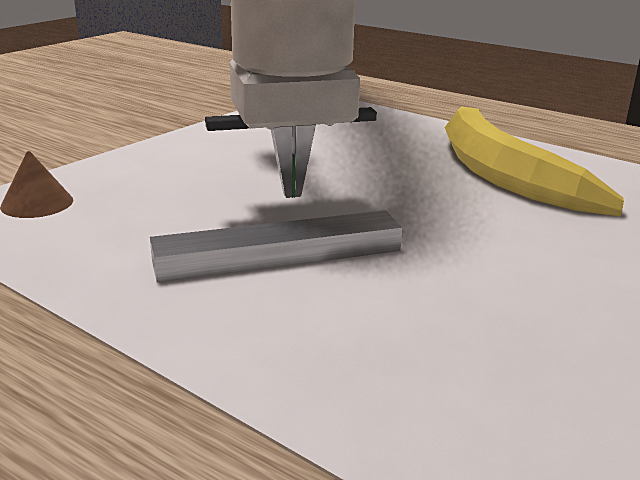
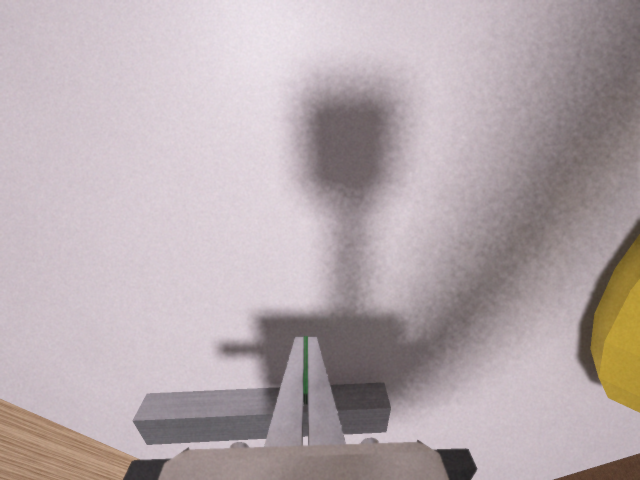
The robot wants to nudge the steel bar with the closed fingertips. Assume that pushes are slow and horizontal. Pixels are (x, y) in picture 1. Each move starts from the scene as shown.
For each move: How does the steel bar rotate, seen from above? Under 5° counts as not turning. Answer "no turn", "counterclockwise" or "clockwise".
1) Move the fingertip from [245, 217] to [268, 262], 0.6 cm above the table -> counterclockwise
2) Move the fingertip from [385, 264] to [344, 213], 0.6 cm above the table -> counterclockwise
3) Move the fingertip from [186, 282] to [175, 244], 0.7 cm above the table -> clockwise
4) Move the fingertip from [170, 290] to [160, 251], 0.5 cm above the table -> clockwise
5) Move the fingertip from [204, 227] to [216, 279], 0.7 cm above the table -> counterclockwise
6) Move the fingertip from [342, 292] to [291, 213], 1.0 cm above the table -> counterclockwise
